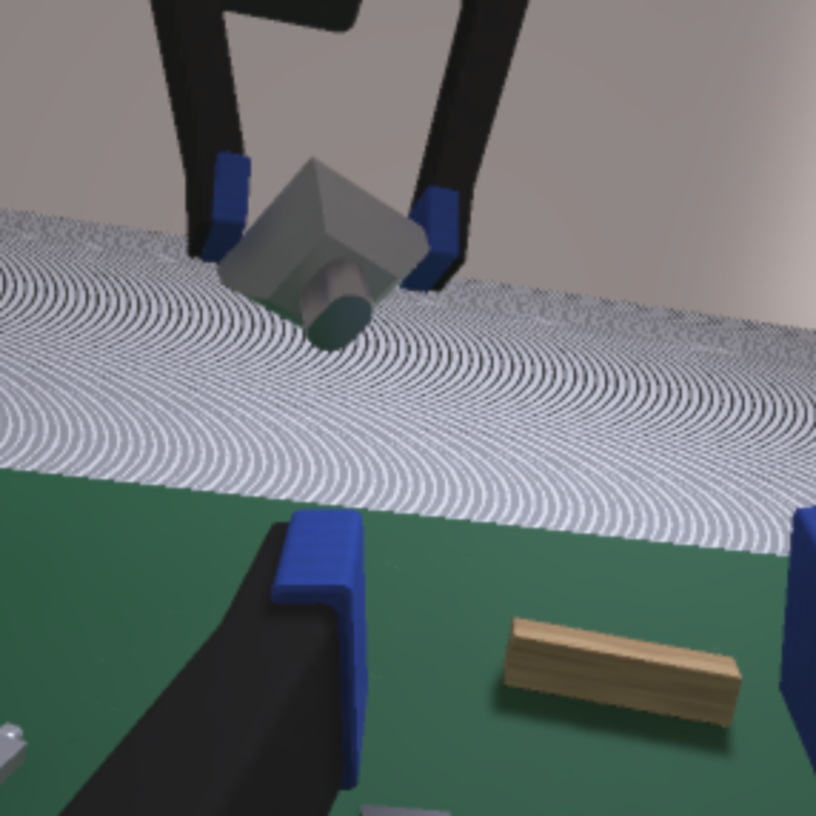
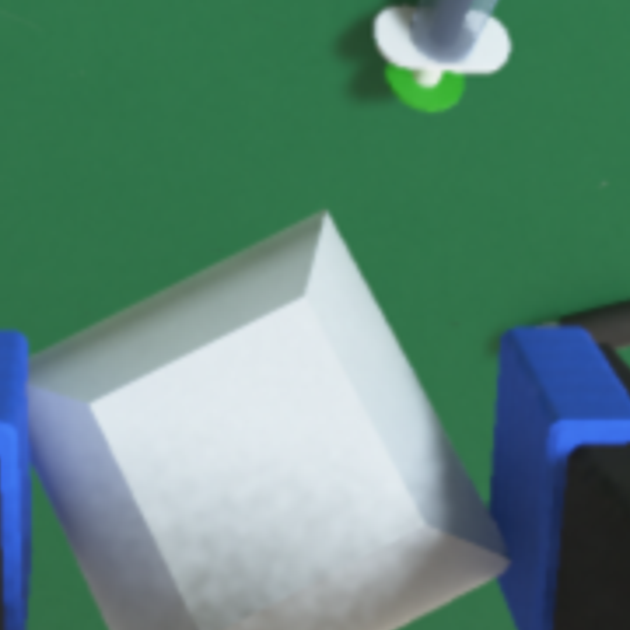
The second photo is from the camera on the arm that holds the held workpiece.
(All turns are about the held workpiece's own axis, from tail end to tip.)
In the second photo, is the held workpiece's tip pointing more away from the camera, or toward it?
away
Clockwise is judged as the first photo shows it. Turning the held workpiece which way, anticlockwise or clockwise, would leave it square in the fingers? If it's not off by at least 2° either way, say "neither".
anticlockwise
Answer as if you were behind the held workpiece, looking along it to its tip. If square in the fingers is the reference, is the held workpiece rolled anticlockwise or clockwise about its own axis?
anticlockwise
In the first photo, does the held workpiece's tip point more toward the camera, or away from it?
toward
